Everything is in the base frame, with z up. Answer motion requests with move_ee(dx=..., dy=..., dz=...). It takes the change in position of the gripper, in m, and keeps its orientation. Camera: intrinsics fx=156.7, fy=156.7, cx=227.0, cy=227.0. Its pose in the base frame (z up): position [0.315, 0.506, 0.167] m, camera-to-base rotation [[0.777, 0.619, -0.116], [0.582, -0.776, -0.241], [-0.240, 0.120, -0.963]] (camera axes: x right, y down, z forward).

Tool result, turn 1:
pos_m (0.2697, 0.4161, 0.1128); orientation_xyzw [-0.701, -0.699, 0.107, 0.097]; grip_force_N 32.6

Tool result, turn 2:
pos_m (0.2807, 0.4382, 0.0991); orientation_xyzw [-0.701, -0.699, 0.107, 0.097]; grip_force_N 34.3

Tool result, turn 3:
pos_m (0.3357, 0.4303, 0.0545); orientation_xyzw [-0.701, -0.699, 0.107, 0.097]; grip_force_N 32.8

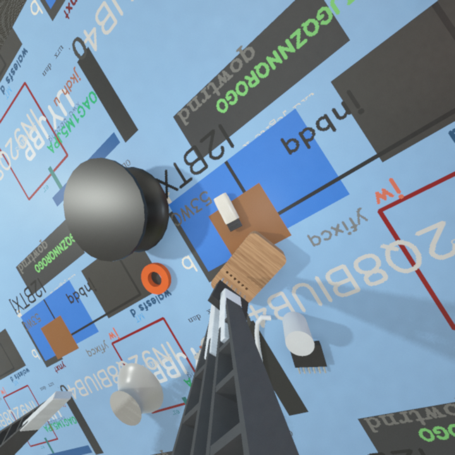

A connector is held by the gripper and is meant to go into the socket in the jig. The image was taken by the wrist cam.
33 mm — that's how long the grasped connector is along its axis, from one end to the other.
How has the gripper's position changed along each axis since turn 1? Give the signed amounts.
(0.0660, 0.0142, -0.0583)

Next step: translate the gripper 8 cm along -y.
move_ee(dx=0.0000, dy=-0.0800, dz=0.0000)
